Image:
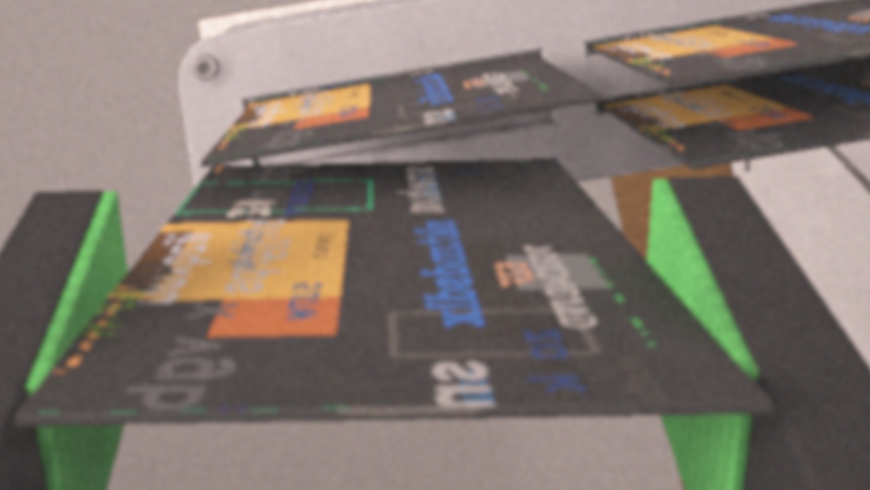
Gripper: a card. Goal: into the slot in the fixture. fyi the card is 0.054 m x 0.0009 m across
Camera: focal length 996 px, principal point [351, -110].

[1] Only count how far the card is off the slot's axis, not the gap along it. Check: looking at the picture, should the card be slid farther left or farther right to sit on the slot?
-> Farther right

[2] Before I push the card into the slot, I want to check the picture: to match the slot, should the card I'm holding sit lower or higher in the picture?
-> lower

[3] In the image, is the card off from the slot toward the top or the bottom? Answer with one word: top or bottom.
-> top

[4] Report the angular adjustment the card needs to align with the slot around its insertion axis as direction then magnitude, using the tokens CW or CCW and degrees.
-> CCW 8

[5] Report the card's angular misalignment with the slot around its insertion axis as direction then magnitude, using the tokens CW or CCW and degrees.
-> CW 8
